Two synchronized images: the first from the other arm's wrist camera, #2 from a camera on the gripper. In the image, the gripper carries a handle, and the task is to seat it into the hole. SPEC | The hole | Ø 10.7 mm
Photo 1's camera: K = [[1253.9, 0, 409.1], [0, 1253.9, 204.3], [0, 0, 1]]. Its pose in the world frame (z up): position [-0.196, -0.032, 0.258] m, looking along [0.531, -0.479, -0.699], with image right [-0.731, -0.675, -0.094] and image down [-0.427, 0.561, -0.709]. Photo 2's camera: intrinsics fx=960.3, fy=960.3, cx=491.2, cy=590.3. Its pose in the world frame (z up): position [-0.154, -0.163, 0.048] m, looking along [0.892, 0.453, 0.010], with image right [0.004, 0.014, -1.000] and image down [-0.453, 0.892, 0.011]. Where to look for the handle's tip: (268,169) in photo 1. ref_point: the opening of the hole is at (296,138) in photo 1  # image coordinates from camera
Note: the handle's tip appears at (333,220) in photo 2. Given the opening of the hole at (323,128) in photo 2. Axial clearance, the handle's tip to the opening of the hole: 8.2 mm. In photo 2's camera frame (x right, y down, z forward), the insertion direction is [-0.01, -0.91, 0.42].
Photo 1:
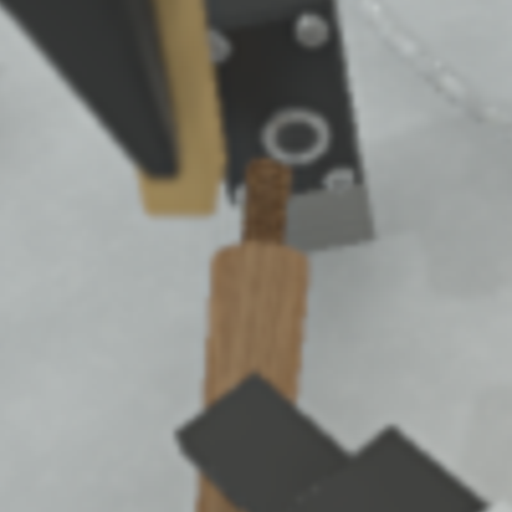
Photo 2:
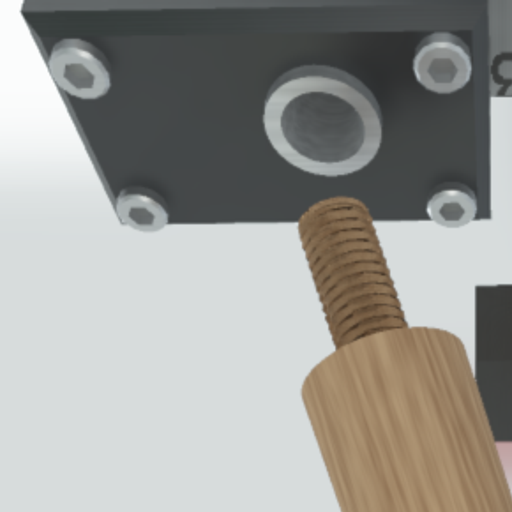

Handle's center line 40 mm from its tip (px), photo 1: (255,335)
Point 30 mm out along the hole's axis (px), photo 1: (309,229)
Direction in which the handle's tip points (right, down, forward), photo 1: [0.02, -0.89, 0.46]
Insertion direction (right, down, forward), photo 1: [-0.15, -0.68, 0.71]
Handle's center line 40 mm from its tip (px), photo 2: (424,495)
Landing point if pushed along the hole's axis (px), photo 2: (336,175)
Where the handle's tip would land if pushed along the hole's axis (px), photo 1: (265,145)

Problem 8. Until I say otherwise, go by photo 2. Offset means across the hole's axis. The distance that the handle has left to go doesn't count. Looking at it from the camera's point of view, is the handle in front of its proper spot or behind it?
behind

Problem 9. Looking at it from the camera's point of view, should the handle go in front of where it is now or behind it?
front

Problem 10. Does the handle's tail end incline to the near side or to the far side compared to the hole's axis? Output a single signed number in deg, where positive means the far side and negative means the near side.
7.0

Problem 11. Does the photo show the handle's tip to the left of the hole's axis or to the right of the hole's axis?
Right

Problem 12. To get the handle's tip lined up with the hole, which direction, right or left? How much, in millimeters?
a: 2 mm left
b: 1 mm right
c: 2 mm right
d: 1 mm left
a

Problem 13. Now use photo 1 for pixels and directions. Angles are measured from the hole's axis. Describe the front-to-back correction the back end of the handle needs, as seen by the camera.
Leaning toward the camera

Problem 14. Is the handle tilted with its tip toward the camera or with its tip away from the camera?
It's tilted 18.9° with its tip toward the camera.

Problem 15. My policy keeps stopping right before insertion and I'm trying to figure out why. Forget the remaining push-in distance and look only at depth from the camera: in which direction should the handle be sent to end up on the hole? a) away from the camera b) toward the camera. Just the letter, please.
b

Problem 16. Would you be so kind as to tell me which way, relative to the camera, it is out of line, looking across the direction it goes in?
Away from the camera
